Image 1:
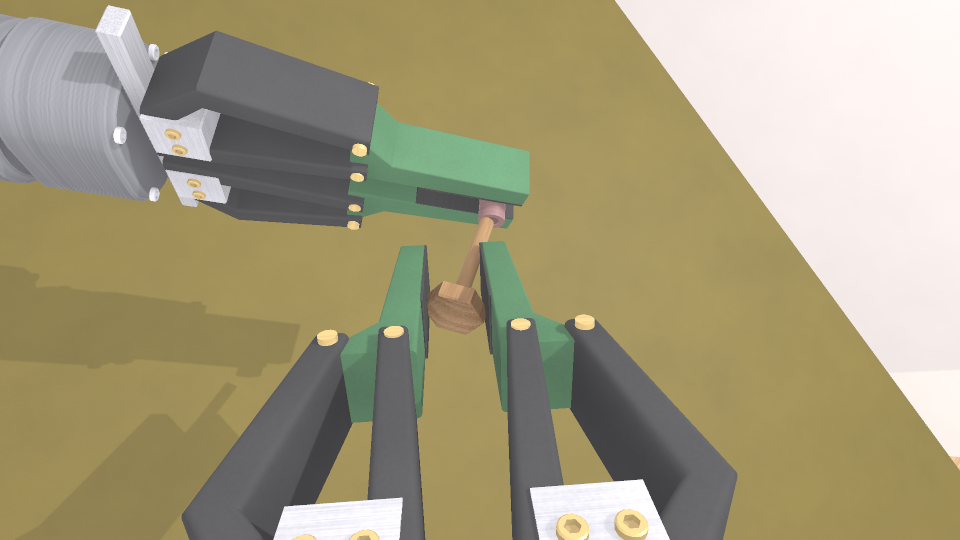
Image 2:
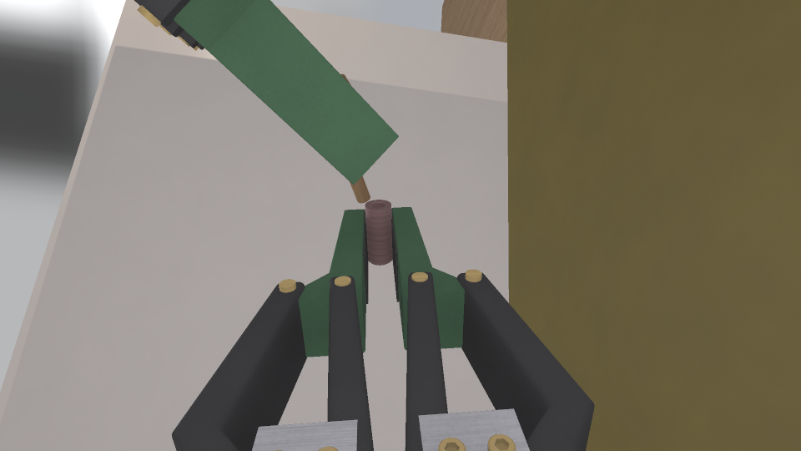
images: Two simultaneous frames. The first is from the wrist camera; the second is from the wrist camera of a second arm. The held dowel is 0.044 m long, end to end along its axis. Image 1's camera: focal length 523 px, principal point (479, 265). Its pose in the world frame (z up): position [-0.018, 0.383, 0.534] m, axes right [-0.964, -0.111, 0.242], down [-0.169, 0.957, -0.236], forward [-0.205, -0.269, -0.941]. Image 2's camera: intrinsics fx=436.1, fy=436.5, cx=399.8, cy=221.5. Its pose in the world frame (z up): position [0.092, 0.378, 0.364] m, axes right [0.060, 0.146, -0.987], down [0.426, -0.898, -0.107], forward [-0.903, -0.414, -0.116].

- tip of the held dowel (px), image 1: (486, 222)
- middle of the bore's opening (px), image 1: (491, 221)
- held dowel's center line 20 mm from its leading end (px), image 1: (472, 261)
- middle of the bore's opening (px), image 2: (378, 204)
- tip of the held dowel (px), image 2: (363, 198)
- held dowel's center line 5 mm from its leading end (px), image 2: (359, 188)
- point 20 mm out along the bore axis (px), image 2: (376, 153)
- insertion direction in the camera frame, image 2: [0.02, 0.90, 0.43]
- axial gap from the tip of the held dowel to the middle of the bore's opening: 4 mm
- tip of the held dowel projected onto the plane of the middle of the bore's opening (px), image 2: (364, 208)
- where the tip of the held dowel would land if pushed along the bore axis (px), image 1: (487, 213)

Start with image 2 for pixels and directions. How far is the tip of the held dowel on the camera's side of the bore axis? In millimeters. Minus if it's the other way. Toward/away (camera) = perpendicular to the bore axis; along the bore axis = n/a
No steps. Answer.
3

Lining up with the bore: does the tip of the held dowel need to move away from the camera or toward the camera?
away

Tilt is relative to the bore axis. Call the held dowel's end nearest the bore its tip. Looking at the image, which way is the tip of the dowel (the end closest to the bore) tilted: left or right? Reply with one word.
right

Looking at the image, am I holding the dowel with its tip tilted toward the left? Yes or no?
No

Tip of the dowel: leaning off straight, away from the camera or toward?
Away

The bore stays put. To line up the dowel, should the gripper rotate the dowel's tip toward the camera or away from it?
Rotate the tip 15° toward the camera.

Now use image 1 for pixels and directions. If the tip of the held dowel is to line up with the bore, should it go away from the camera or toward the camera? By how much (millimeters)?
6 mm away

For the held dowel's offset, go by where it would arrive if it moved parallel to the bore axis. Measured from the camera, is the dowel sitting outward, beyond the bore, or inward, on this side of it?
Inward

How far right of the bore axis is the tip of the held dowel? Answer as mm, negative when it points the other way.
-2

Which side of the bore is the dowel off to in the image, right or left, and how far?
Left, 2 mm
